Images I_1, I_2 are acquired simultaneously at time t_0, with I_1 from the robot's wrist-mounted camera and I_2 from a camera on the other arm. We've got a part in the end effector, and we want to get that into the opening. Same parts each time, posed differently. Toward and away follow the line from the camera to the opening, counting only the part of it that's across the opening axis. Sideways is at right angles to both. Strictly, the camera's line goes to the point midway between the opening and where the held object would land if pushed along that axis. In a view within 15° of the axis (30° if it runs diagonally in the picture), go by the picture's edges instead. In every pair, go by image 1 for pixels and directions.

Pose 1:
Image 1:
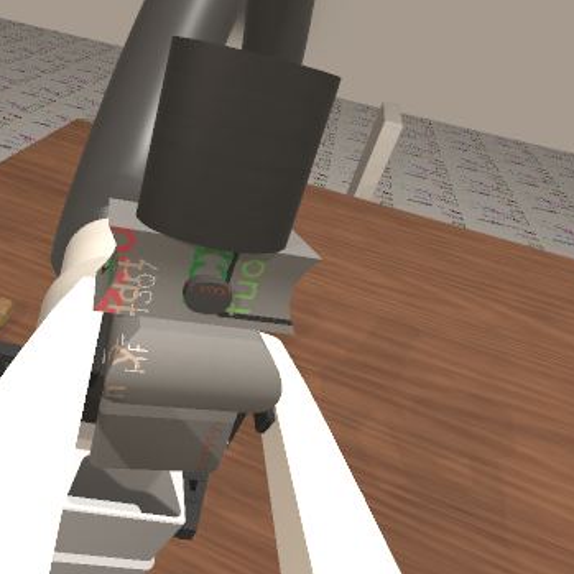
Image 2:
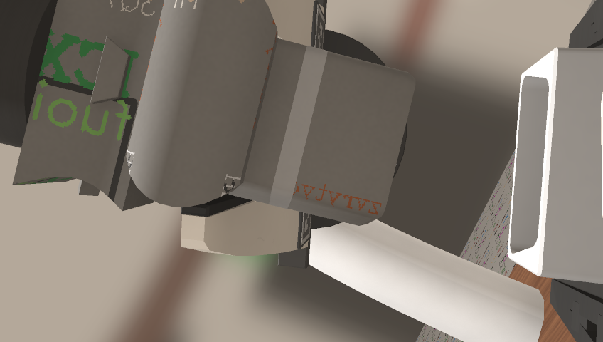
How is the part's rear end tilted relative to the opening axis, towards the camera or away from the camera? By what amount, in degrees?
6 degrees away
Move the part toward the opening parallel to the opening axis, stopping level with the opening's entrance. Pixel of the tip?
(122, 492)

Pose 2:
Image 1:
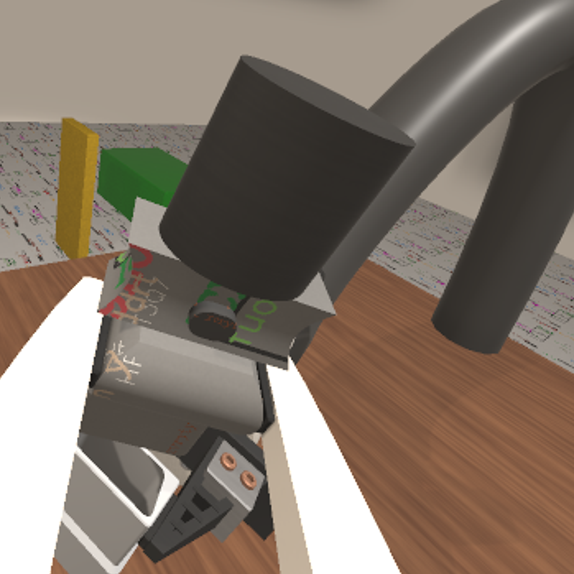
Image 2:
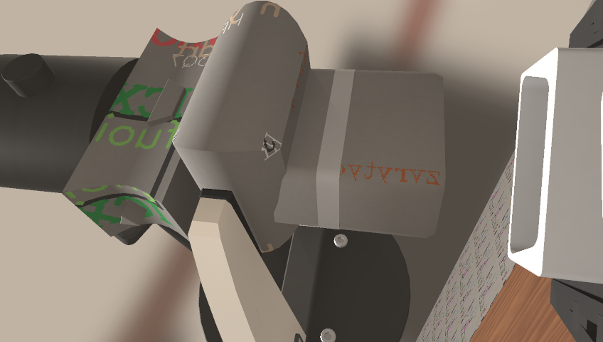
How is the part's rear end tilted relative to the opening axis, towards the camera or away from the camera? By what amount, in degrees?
0 degrees
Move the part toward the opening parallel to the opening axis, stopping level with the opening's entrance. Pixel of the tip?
(112, 451)

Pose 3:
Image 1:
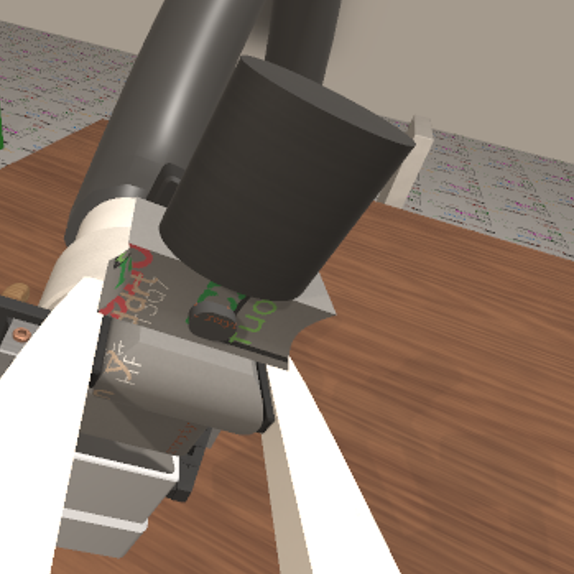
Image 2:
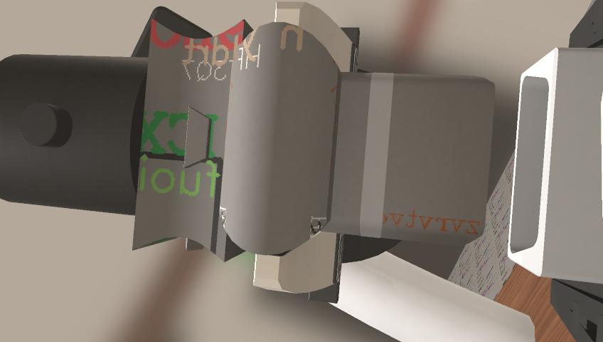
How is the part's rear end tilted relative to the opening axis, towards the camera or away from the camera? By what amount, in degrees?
0 degrees
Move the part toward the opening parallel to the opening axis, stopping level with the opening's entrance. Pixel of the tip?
(120, 437)

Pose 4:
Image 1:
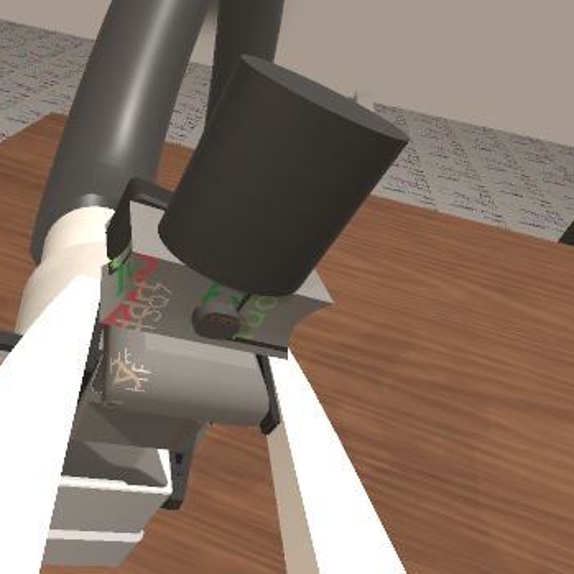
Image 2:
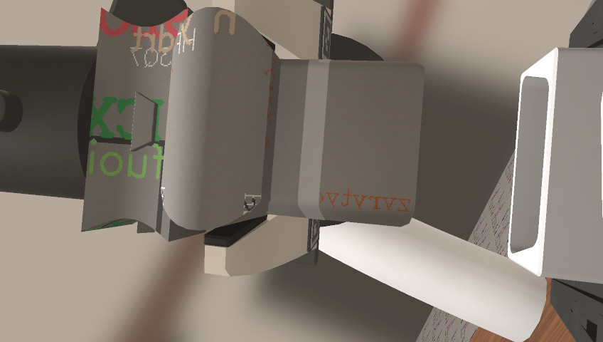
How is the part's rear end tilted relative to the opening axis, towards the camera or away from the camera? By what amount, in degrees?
0 degrees
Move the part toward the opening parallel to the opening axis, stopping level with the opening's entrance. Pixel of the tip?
(105, 460)

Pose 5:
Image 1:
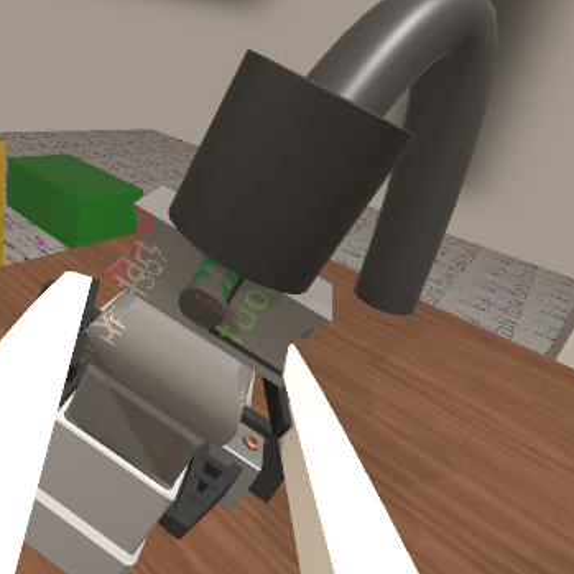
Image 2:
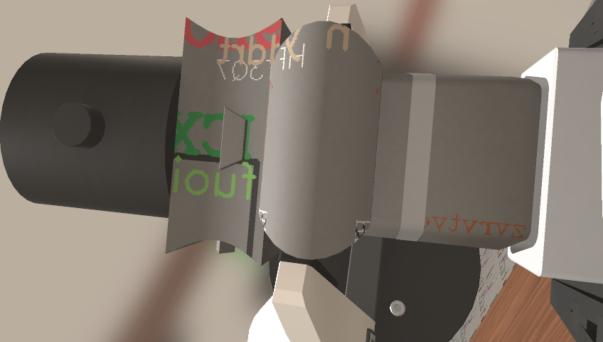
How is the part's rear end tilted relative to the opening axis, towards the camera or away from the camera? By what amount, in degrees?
0 degrees
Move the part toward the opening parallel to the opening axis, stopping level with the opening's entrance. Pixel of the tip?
(126, 433)

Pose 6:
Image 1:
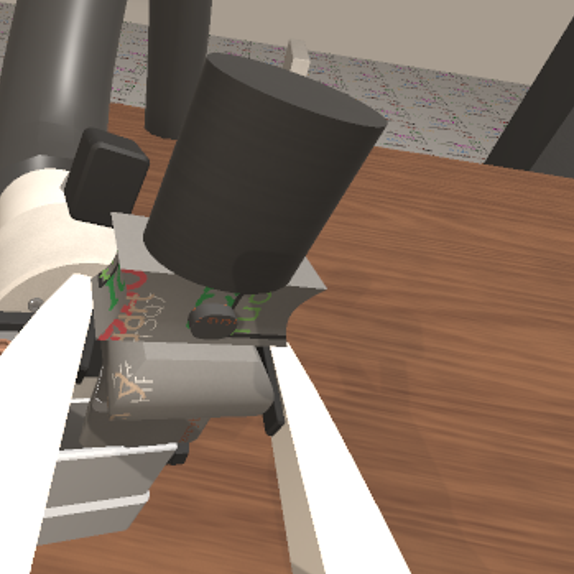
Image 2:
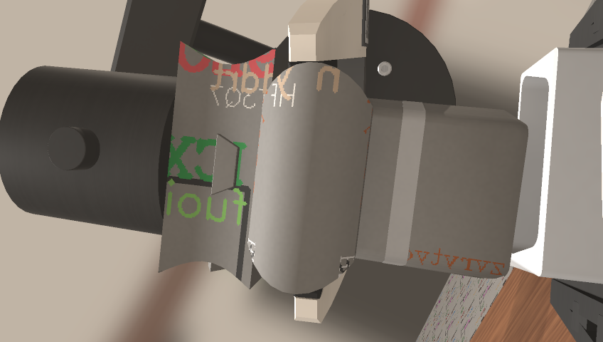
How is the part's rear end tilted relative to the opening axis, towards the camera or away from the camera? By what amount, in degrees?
1 degree towards
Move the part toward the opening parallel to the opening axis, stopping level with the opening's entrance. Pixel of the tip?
(134, 427)
